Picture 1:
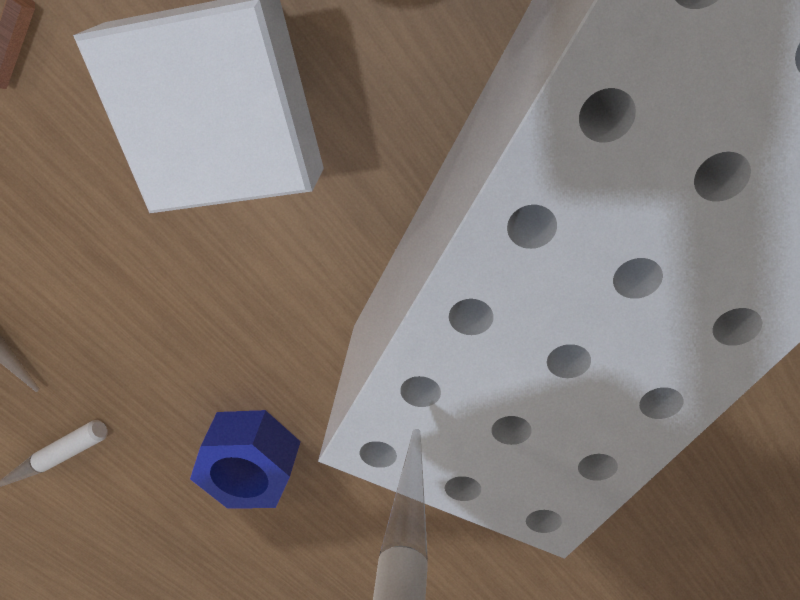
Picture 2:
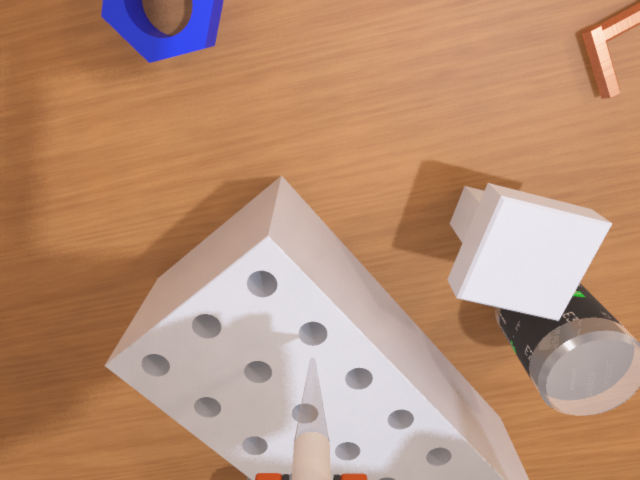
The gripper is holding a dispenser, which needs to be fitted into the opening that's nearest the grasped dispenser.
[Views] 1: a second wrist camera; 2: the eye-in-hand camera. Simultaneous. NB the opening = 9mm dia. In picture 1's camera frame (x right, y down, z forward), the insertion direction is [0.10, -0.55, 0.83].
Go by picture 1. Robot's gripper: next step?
It's lined up and straight, so slide it straight in.
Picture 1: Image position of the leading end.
(416, 431)
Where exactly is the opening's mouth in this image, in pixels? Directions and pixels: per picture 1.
(420, 391)
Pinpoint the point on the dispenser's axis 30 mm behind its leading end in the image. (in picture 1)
(403, 561)
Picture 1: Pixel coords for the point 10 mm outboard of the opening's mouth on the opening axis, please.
(417, 424)
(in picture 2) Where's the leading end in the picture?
(312, 359)
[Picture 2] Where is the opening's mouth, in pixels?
(312, 333)
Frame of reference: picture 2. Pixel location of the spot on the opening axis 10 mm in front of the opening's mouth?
(312, 354)
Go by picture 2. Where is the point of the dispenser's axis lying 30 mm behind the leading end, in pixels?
(311, 444)
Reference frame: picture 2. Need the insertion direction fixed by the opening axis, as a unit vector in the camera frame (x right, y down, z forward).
[-0.01, -0.42, 0.91]
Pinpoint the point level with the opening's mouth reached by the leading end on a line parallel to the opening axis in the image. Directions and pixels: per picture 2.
(312, 334)
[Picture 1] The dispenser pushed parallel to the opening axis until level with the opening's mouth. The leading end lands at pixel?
(420, 391)
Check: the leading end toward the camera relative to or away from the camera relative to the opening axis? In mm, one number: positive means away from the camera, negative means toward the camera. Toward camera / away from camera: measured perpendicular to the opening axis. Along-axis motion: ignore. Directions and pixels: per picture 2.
0.1
